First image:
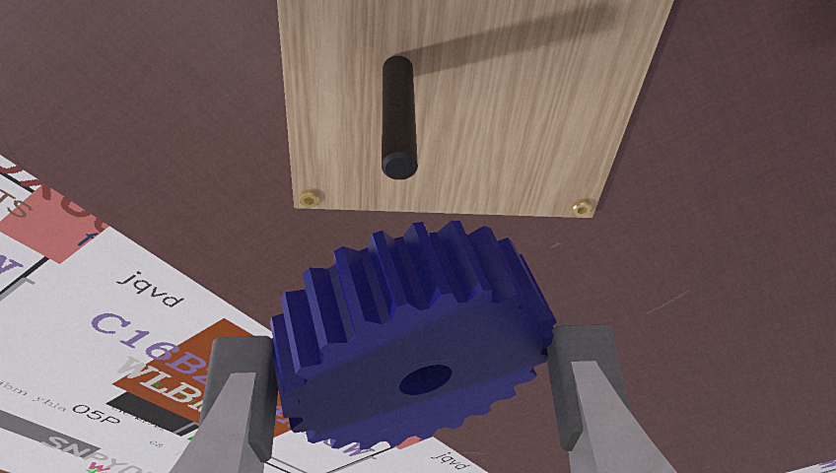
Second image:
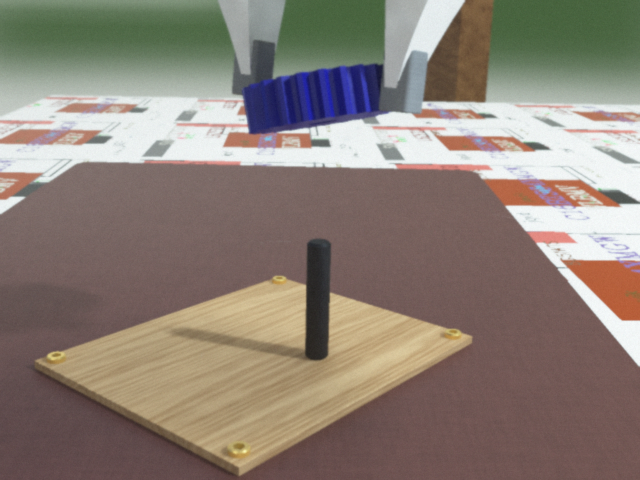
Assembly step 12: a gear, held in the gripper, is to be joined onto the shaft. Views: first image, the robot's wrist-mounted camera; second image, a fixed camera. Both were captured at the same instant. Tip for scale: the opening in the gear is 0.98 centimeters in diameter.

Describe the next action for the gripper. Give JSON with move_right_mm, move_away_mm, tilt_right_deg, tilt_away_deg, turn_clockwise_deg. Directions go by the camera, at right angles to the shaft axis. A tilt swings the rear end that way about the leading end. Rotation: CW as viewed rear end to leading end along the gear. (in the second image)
{"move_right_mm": -0.3, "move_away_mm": -0.5, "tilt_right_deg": 10, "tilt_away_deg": -11, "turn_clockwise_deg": 0}
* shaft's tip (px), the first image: (399, 168)
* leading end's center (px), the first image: (402, 312)
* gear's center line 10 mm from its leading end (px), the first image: (417, 356)
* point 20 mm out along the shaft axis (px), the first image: (400, 229)
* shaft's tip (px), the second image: (319, 241)
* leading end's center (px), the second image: (322, 122)
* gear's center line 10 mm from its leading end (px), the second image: (318, 93)
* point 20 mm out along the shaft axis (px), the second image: (320, 185)
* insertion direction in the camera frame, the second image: [-0.02, 0.96, 0.28]
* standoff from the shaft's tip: 41.7 mm
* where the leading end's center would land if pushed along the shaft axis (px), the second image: (320, 240)
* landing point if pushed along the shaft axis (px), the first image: (400, 170)
